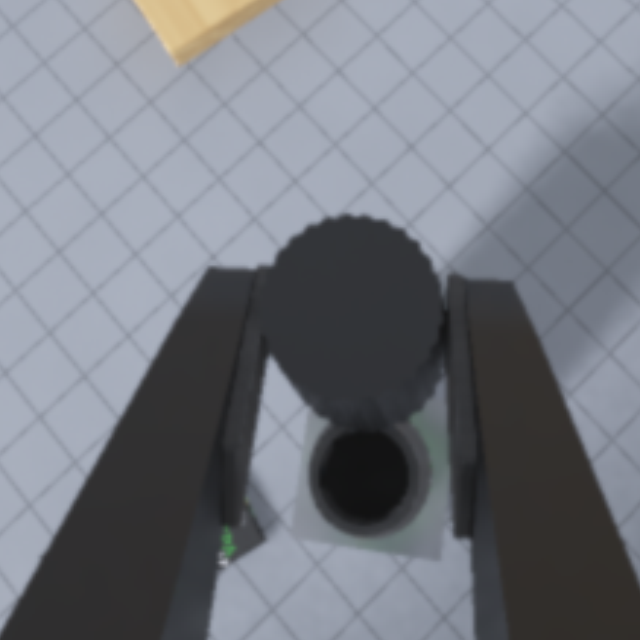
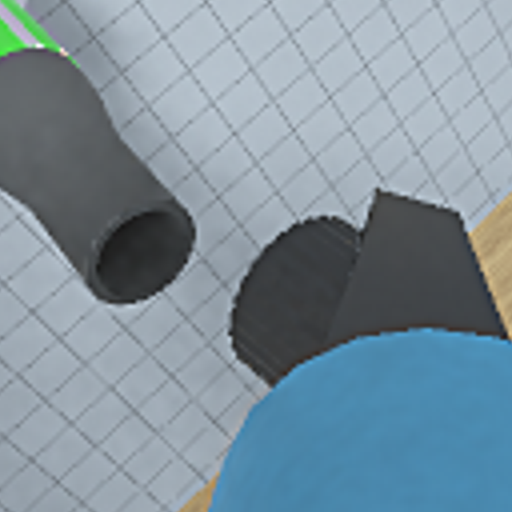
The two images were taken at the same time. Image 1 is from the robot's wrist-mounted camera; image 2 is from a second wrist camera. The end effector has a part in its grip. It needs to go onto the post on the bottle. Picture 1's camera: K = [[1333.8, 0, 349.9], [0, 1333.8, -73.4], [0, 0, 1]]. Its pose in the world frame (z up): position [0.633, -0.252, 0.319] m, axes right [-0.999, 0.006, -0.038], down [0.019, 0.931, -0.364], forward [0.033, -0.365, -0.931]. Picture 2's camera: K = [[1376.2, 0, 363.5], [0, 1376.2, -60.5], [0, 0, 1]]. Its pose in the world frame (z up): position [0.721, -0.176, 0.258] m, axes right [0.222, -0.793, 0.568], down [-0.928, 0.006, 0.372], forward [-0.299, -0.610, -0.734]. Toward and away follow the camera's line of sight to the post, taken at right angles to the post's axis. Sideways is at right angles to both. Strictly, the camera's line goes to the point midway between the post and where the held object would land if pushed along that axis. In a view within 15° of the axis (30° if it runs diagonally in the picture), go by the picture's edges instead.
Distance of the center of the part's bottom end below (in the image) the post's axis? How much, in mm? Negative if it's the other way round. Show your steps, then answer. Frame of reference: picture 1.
Leading end at (366, 346), post at (363, 475)
Gap along the axis ≈ 10.6 mm
Pushed straight on, it lands at (368, 352)
Its miss has a component of 123.1 px toward the top of the picture
Scale that way ≈ 8.66 px/mm
Offset = 123.1 / 8.66 = 14.2 mm
Answer: -14.2
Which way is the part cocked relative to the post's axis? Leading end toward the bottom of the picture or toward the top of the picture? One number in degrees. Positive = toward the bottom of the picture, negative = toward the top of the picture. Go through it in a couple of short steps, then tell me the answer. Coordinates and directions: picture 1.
Leading end at (366, 346)
20 mm back along its center line: (352, 308)
If it were straight, that would be at (361, 332)
The difference has a component of 24.2 px toward the top of the picture
At about 10.0 px/mm, that's 24.2 / 10.0 = 2.4 mm
Its back end leans asin(2.4 / 20) = 7° that way, so its leading end points toward the bottom of the picture
Answer: +7
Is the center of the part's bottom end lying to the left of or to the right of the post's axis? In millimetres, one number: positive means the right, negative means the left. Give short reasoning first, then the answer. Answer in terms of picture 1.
Leading end at (366, 346), post at (363, 475)
Gap along the axis ≈ 10.6 mm
Pushed straight on, it lands at (368, 352)
Its miss has a component of 5.5 px to the right
Scale that way ≈ 8.14 px/mm
Offset = 5.5 / 8.14 = 0.7 mm
Answer: +0.7
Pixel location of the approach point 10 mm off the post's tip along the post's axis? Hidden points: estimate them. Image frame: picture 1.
(361, 477)
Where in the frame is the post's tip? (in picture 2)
(142, 254)
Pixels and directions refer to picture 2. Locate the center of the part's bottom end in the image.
(297, 292)
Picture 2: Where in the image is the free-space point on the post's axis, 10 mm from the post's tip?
(185, 305)
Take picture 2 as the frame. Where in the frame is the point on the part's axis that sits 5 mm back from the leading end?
(326, 315)
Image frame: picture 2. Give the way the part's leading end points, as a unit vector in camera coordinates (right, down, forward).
[-0.67, -0.32, 0.67]
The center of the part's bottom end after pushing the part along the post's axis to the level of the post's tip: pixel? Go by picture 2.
(249, 242)
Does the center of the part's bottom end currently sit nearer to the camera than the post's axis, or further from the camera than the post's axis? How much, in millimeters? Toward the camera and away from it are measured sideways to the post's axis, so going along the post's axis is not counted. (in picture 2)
further, 10.4 mm
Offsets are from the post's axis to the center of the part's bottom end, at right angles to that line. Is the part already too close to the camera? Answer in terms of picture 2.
No
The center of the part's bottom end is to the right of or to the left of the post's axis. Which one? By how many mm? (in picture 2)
right, 9.7 mm
